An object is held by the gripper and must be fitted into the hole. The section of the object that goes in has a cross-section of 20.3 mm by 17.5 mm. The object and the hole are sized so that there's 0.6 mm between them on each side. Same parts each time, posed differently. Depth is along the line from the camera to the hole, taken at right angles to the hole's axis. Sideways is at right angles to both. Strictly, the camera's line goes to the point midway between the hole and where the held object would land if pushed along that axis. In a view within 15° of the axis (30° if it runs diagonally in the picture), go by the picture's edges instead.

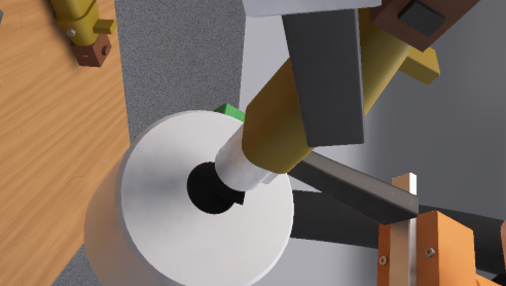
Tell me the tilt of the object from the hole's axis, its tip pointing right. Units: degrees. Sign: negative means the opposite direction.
-2
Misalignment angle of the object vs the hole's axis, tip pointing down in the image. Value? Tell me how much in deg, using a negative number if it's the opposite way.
11
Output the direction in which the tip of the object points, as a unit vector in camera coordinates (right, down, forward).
[-0.57, 0.56, 0.60]
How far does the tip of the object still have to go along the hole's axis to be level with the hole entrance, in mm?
11.4 mm

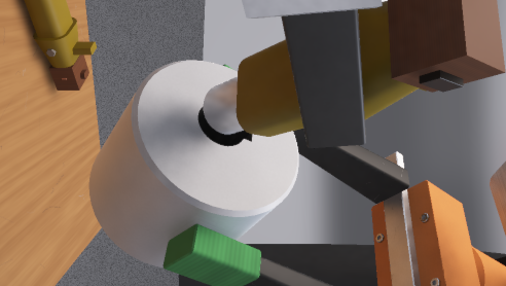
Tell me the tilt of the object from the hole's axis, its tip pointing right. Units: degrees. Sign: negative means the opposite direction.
-17
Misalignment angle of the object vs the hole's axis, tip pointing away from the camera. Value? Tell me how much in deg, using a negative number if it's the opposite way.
14
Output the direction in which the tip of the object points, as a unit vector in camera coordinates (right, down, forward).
[-0.68, 0.22, 0.70]
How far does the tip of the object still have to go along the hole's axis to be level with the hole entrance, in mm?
6.9 mm

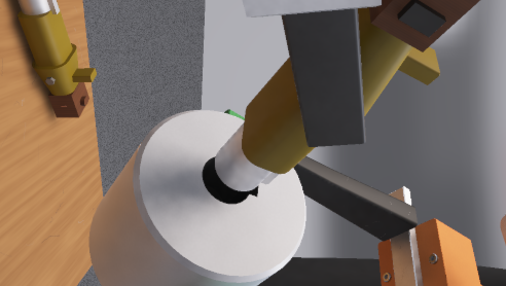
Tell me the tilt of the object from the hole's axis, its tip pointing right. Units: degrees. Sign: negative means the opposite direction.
0
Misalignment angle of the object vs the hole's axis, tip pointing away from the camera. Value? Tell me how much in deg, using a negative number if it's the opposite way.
0
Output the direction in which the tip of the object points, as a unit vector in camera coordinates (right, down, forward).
[-0.57, 0.56, 0.60]
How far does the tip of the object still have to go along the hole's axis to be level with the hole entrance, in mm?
7.6 mm

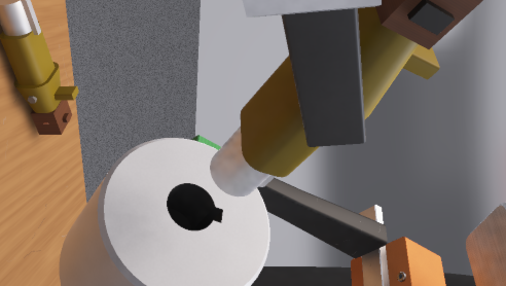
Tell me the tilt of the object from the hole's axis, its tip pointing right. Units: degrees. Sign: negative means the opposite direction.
0
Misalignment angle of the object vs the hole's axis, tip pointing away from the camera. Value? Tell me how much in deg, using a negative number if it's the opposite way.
-3
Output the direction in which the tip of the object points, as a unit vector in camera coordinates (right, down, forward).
[-0.59, 0.59, 0.55]
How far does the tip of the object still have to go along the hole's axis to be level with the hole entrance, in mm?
26.0 mm

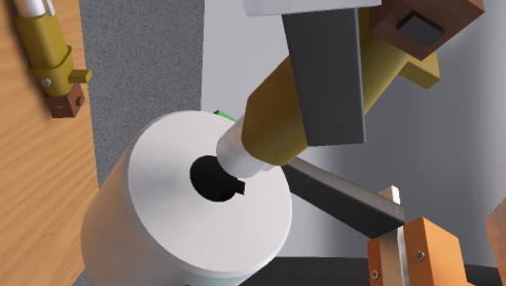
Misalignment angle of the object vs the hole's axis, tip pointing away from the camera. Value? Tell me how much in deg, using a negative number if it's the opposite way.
4
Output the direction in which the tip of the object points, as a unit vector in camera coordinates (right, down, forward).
[-0.57, 0.49, 0.66]
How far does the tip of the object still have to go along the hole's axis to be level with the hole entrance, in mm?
14.4 mm

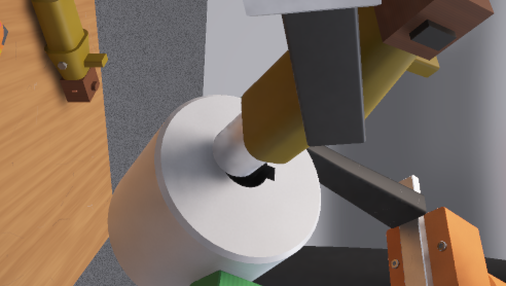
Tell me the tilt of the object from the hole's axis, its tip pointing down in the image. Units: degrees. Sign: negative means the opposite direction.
-3
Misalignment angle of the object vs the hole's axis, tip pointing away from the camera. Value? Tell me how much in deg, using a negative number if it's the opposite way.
3
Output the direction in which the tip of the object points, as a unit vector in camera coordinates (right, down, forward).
[-0.59, 0.48, 0.64]
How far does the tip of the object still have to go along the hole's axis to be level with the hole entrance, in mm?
3.4 mm

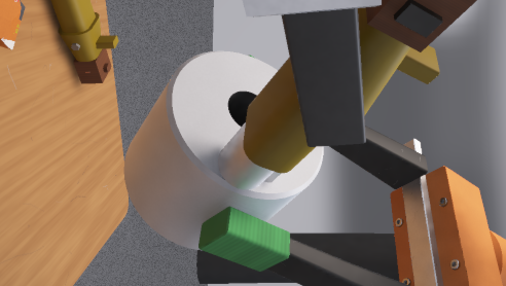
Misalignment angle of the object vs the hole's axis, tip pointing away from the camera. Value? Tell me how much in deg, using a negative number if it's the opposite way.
0
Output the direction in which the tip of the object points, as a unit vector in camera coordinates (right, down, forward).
[-0.55, 0.56, 0.62]
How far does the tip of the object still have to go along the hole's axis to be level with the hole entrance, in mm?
0.2 mm

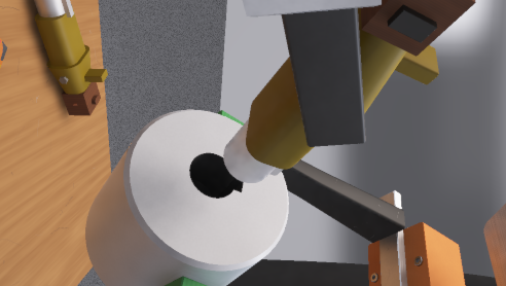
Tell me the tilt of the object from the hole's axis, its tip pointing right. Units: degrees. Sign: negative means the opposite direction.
1
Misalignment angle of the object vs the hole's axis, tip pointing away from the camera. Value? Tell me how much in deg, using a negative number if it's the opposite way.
4
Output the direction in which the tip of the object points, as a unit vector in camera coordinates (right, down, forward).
[-0.52, 0.53, 0.67]
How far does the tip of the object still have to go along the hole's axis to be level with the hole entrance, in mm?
19.2 mm
